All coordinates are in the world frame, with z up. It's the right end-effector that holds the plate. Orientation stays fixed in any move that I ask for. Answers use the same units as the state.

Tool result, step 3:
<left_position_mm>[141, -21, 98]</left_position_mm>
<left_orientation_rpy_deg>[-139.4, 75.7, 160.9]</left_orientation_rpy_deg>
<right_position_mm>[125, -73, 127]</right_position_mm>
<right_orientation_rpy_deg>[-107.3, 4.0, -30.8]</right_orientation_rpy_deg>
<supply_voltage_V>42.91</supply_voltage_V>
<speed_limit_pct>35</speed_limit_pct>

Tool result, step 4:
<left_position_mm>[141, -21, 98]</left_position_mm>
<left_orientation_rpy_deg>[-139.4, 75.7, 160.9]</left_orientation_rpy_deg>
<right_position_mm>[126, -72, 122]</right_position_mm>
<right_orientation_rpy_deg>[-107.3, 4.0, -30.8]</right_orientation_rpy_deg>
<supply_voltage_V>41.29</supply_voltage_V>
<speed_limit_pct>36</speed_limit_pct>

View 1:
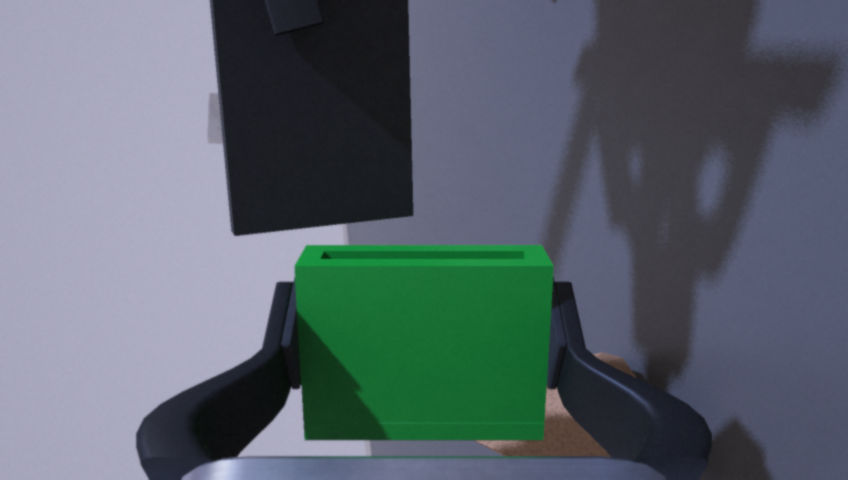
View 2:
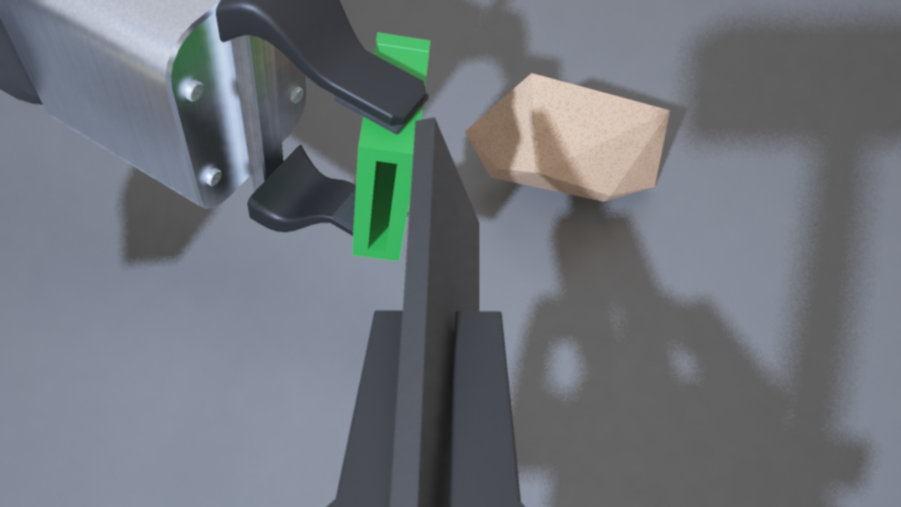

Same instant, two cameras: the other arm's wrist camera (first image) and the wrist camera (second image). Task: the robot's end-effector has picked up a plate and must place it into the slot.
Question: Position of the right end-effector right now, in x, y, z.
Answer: [126, -72, 122]
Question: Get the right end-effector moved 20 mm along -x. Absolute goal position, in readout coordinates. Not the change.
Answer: [106, -72, 122]
